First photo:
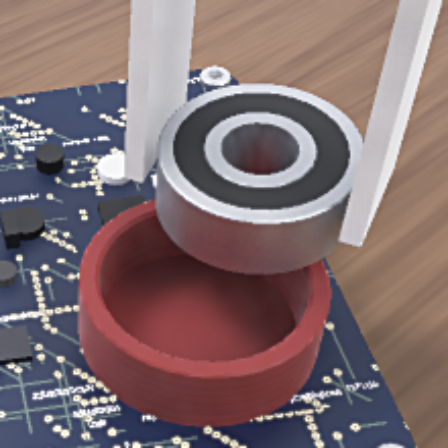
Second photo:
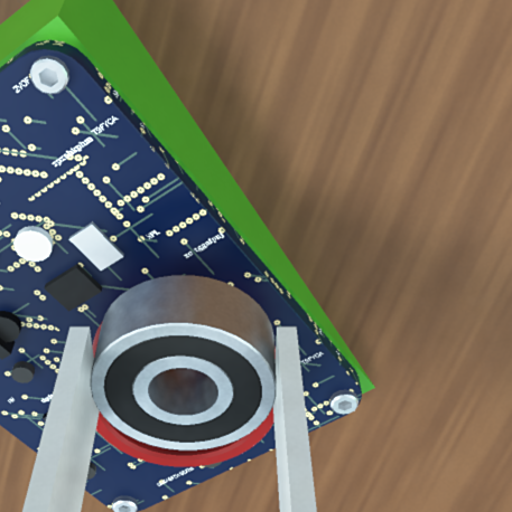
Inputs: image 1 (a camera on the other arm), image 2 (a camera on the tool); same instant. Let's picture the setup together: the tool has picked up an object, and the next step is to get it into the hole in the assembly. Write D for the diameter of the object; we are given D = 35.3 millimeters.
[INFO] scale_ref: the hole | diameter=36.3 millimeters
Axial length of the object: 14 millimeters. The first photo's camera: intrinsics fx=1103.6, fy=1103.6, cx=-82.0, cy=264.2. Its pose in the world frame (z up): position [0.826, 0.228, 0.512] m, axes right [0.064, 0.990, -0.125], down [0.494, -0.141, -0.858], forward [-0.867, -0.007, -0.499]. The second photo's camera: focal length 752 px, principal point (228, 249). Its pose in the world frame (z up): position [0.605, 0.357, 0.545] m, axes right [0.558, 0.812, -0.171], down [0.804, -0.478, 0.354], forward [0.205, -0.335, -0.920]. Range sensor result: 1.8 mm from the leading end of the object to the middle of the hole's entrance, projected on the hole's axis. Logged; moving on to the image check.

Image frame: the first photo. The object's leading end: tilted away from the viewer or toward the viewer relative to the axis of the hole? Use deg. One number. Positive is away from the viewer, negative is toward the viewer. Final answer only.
+2
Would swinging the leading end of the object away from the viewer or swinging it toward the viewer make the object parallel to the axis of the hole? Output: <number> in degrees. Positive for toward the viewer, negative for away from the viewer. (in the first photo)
+2
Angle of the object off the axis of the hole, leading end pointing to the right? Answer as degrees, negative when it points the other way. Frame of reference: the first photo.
+1
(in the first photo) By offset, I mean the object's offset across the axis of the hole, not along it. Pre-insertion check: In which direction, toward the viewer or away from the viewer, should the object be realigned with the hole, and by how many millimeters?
Toward the viewer, 19.1 mm
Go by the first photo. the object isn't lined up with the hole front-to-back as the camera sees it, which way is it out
back, away from the camera
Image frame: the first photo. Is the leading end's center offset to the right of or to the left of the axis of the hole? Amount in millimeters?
6.7 mm right
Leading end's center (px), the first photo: (252, 201)
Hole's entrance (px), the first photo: (202, 278)
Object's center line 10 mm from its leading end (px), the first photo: (257, 162)
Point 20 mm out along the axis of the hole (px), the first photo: (213, 197)
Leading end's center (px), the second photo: (187, 341)
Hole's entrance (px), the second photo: (181, 404)
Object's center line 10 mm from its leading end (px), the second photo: (184, 378)
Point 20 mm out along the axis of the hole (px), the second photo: (176, 478)
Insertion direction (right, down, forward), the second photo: [0.00, -0.57, 0.82]
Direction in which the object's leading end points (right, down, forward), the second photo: [0.01, -0.61, 0.79]
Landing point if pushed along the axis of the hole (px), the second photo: (187, 335)
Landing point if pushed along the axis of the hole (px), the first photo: (251, 208)
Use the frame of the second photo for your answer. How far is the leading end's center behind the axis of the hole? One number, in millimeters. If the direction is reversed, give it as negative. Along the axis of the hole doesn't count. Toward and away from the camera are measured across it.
-20.2
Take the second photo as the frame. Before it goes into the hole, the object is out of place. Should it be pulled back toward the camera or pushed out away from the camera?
Pushed out
